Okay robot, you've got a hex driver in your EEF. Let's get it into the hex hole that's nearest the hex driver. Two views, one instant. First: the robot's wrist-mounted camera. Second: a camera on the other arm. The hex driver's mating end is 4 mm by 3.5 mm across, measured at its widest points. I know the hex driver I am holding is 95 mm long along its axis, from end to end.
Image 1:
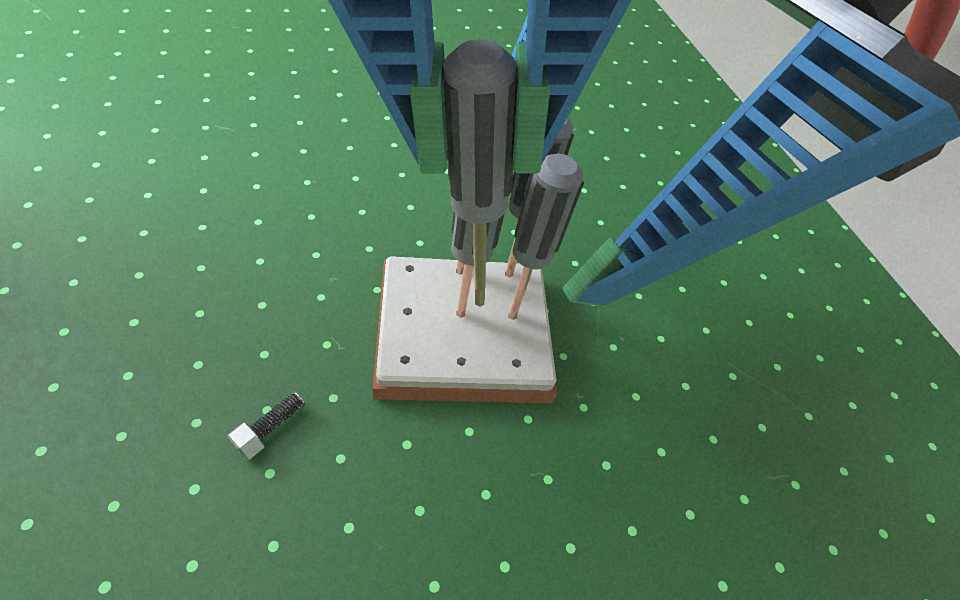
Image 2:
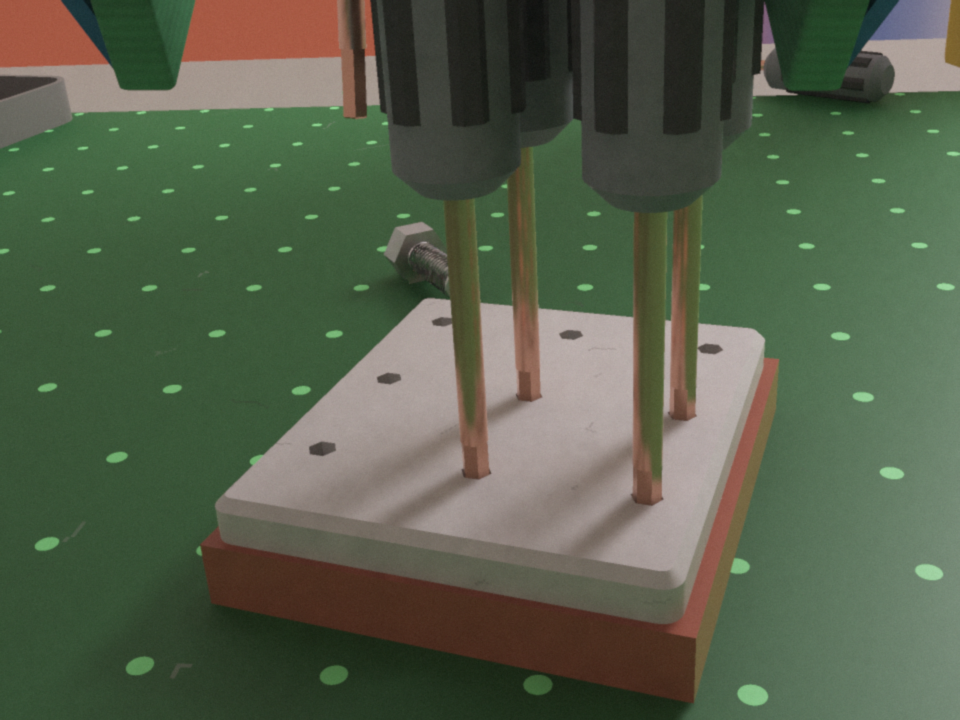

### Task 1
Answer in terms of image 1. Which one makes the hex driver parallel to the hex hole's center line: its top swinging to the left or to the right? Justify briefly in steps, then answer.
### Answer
Leading end at (479, 302)
50 mm back along its center line: (479, 202)
If it were straight, that would be at (502, 203)
The difference has a component of 22.1 px to the left
At about 3.48 px/mm, that's 22.1 / 3.48 = 6.4 mm
Its top leans asin(6.4 / 50) = 7° that way, so its leading end points to the right
Final answer: right
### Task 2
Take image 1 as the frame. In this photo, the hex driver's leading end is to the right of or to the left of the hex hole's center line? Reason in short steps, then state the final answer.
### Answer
Leading end at (479, 302), hex hole at (461, 361)
Gap along the axis ≈ 44.9 mm
Pushed straight in, it lands at (466, 361)
Its miss has a component of 5.0 px to the right
Scale that way ≈ 2.31 px/mm
Offset = 5.0 / 2.31 = 2.2 mm
Final answer: right
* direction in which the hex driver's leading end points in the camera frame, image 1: [0.00, 0.58, 0.81]
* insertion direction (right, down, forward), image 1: [-0.13, 0.57, 0.81]
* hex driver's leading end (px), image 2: (355, 117)
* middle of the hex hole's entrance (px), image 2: (389, 378)
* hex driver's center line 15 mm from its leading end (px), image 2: (351, 12)
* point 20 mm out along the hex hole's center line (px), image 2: (377, 267)
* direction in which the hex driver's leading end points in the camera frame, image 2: [0.00, 0.95, 0.32]
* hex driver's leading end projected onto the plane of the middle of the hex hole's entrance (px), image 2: (382, 384)
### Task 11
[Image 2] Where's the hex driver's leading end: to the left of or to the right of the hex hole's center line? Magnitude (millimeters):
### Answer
left, 1.1 mm
